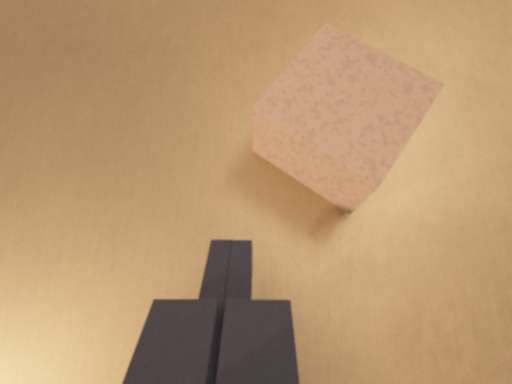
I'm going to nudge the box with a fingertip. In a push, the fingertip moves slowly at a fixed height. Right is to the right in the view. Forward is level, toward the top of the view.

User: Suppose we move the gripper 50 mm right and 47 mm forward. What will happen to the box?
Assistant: It slides, and turns counterclockwise by about 20° (seen from above).
